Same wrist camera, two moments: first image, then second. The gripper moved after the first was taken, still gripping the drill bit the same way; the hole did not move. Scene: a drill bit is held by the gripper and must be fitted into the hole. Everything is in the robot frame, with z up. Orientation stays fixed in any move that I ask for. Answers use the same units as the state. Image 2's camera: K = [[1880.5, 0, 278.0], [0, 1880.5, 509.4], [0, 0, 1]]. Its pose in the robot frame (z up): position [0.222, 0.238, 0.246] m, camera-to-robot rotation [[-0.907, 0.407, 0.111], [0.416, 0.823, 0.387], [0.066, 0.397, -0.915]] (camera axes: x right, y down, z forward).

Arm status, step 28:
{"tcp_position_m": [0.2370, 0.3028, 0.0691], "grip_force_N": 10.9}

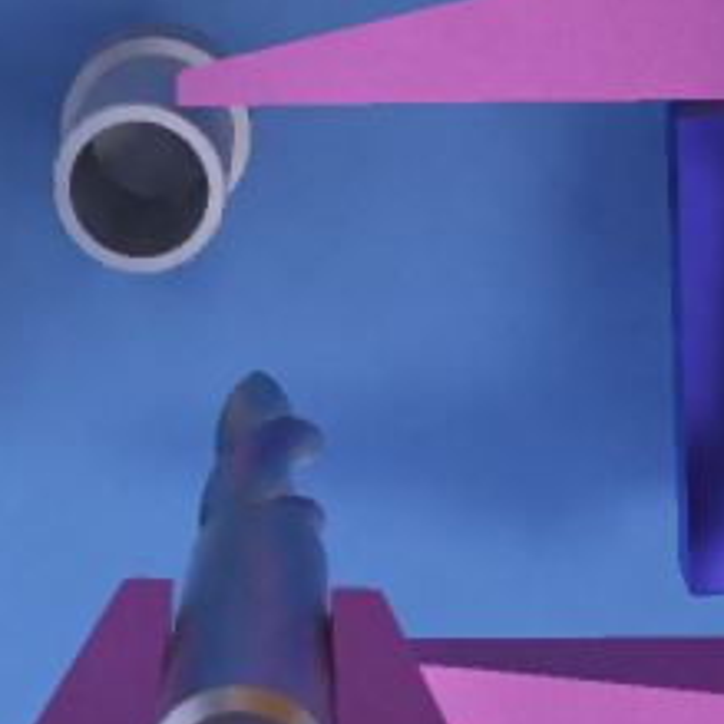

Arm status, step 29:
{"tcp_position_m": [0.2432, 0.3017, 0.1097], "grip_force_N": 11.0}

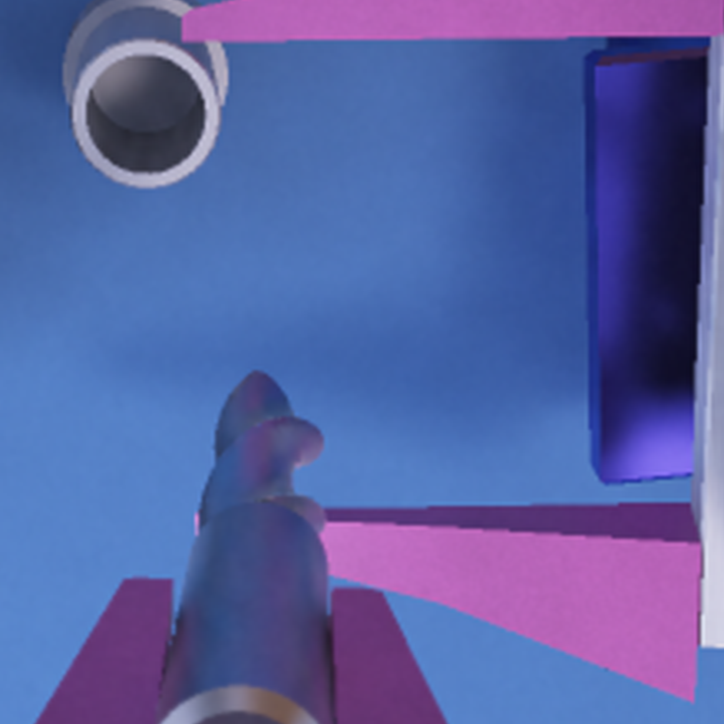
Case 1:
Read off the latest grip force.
11.0 N
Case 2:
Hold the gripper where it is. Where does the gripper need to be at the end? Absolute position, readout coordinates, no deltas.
[0.2432, 0.3017, 0.1097]
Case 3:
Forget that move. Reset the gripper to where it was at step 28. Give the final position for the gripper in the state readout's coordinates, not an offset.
[0.2370, 0.3028, 0.0691]
